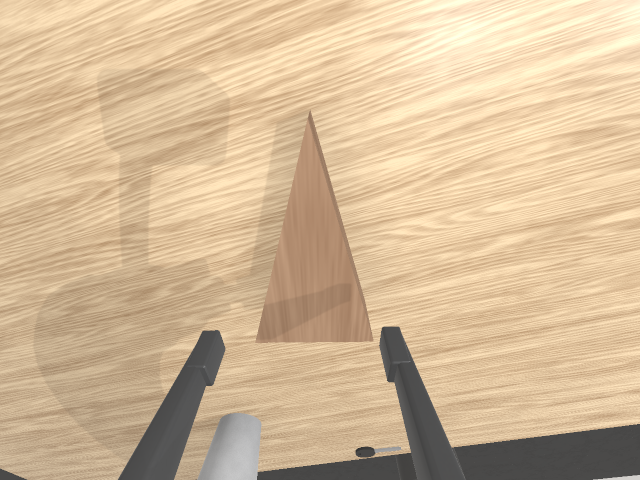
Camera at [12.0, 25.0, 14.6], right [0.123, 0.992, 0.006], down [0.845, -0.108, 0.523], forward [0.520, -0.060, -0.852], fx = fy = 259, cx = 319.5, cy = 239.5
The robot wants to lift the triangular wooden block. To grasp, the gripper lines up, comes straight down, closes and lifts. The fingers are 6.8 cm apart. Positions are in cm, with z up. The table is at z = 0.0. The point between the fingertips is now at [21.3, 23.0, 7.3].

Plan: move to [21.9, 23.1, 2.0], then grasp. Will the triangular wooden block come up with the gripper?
Yes.

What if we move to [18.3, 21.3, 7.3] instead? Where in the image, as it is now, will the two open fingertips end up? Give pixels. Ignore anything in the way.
[152, 292] and [332, 288]

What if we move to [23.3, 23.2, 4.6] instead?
[253, 321] and [374, 319]
